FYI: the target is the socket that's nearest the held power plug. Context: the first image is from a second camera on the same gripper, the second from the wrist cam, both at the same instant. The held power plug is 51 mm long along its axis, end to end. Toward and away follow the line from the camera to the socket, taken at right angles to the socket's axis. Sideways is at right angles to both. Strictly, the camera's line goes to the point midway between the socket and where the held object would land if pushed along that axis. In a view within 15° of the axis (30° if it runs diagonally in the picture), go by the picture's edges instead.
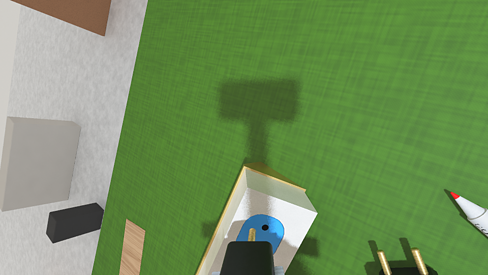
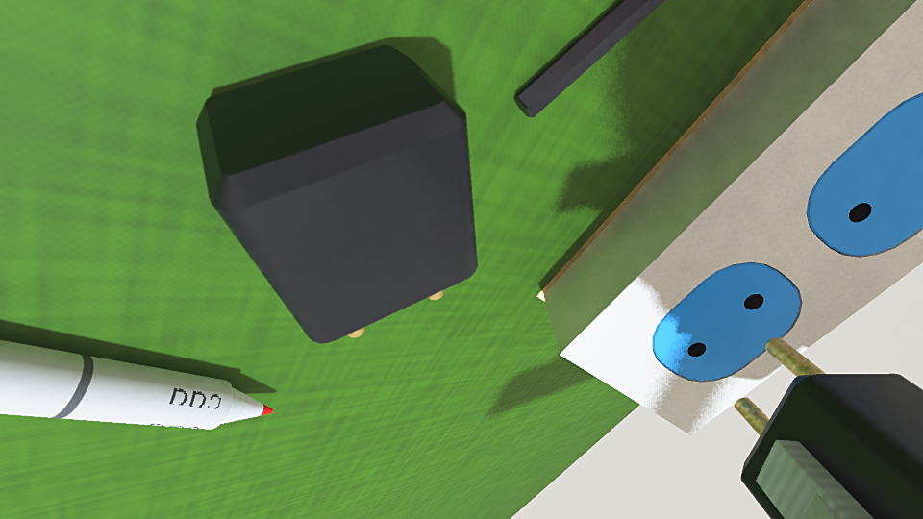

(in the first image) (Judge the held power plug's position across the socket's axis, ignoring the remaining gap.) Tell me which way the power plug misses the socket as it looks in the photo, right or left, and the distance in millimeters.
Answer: Left, 4.1 millimeters
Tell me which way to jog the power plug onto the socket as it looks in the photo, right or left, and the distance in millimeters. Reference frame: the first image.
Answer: Right, 4.1 millimeters
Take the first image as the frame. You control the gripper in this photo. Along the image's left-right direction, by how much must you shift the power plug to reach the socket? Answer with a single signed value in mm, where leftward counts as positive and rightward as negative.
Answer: -4.1 mm
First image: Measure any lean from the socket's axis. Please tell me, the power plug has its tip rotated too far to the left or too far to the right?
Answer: Too far to the right.
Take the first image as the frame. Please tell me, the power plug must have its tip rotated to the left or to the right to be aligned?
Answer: To the left.
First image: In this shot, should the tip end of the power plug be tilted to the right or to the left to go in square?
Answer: It should be tilted to the left.
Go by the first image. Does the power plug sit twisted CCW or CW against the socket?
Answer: It sits twisted 29° CCW.
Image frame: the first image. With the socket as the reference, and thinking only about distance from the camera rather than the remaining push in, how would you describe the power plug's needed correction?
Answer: Further from the camera
